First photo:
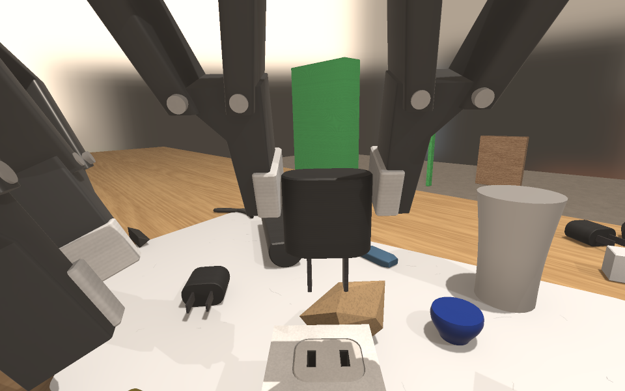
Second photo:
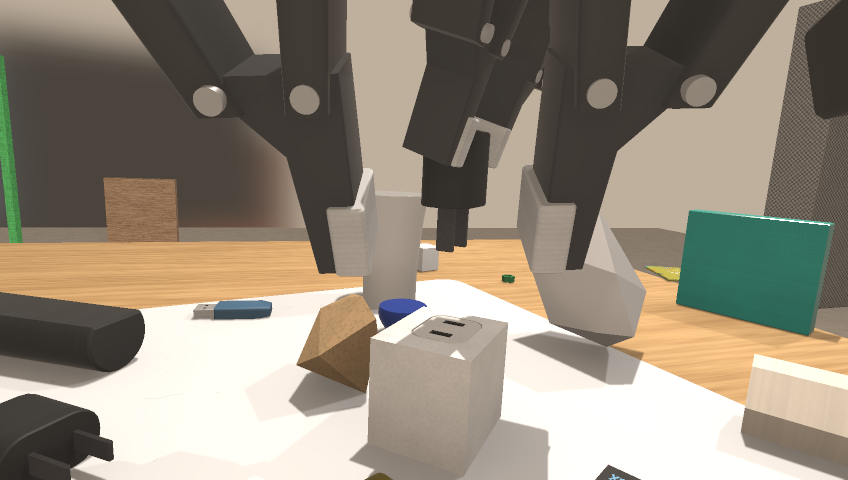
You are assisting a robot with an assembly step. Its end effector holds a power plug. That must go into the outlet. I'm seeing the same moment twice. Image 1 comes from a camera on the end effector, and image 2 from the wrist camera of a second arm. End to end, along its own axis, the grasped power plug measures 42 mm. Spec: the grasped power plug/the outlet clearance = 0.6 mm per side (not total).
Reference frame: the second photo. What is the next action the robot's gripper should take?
It's lined up and straight, so guide it straight in.
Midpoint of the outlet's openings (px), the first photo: [328, 358]
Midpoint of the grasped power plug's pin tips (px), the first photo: [327, 287]
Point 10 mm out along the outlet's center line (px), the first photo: [327, 336]
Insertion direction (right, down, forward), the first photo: [0.02, 0.97, 0.25]
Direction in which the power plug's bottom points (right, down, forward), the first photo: [0.02, 0.97, 0.25]
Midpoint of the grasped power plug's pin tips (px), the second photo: [451, 248]
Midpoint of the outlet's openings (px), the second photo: [447, 328]
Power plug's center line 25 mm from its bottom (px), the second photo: [455, 179]
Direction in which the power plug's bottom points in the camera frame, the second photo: [-0.05, 0.98, 0.17]
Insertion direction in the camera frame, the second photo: [-0.05, 0.98, 0.17]
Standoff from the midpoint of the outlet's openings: 30 mm
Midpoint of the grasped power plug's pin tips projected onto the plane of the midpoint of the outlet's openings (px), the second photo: [447, 328]
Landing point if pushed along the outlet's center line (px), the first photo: [328, 357]
